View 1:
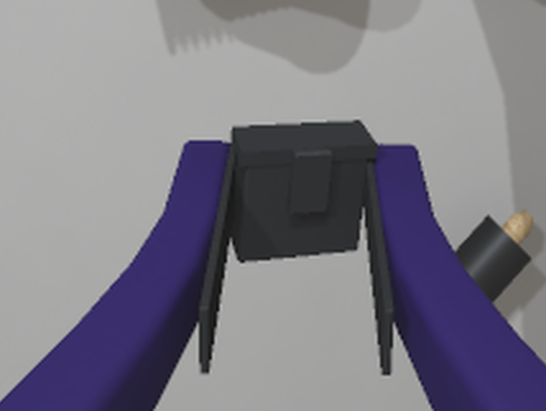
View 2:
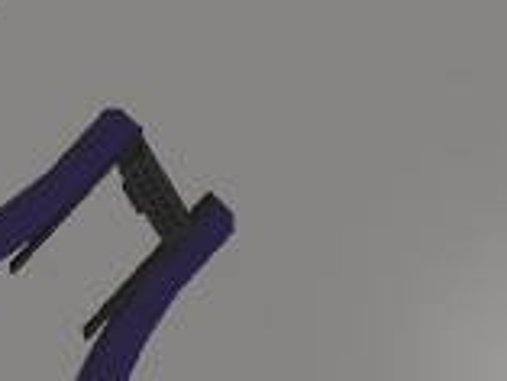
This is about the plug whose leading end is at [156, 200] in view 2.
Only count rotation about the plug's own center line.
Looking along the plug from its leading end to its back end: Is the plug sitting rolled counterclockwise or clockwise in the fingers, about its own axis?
clockwise
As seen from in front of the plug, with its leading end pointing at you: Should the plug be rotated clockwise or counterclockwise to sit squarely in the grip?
counterclockwise
